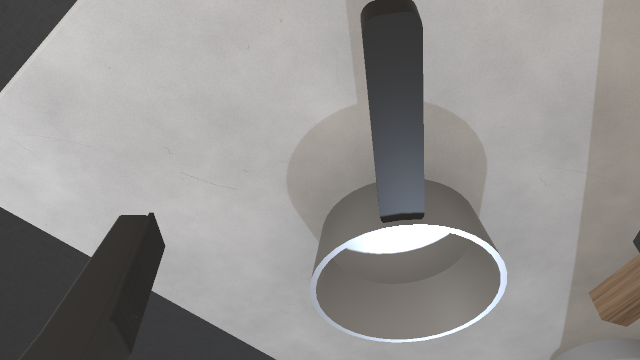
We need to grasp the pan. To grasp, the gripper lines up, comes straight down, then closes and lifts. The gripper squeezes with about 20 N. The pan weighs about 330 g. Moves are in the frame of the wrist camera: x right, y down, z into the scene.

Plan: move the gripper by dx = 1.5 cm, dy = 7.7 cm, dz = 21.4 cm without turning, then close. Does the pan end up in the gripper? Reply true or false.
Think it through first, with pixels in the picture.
Open fingertips: (288, 314) and (450, 313)
Their height above the table: 2.7 cm
Way in: a finger hits the pan at (457, 330).
Answer: false

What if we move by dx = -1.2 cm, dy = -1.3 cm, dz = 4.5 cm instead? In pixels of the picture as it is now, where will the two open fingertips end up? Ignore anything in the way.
(168, 174) and (508, 170)

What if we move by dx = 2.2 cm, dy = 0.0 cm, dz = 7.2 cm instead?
(283, 209) and (572, 206)
